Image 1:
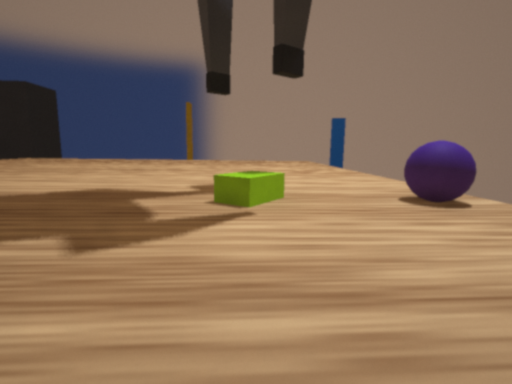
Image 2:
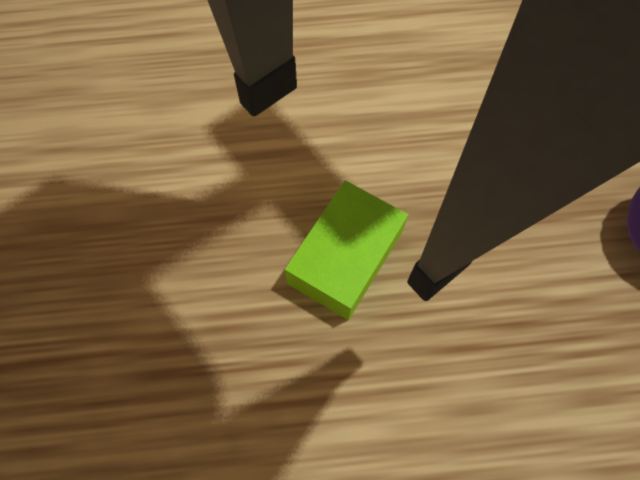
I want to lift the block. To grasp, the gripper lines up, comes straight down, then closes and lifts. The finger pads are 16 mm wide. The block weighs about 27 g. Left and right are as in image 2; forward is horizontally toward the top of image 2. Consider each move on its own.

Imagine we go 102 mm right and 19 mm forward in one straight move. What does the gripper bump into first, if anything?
Nothing

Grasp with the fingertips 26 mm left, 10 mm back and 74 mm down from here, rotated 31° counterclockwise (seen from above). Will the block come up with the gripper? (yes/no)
no

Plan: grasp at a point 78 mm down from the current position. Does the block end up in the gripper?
Yes.

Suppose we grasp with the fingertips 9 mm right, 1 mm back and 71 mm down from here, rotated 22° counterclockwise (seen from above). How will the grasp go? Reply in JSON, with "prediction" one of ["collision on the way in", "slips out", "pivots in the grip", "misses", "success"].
{"prediction": "success"}

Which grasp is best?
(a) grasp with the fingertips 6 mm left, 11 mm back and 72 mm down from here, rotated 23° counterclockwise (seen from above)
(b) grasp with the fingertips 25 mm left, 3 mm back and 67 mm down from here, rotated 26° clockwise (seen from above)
(a)

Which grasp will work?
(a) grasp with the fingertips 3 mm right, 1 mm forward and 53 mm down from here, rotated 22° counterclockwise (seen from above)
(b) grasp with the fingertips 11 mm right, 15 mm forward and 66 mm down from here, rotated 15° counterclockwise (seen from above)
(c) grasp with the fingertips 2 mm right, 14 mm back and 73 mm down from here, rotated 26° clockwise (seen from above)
(b)

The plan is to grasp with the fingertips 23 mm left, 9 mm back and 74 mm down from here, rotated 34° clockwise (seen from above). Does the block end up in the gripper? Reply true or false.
false

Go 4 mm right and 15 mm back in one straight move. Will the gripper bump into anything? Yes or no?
No

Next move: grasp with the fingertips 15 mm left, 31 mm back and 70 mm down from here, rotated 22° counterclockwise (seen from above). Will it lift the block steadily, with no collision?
No.

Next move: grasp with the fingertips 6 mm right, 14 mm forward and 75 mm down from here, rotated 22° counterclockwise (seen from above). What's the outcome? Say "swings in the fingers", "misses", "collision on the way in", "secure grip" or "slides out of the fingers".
secure grip

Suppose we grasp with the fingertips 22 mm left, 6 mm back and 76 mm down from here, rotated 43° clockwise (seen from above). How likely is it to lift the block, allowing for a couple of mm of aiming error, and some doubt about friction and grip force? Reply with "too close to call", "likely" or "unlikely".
unlikely

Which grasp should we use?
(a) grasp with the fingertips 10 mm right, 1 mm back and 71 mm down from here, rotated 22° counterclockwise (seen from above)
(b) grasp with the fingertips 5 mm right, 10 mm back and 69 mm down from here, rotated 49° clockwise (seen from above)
(a)
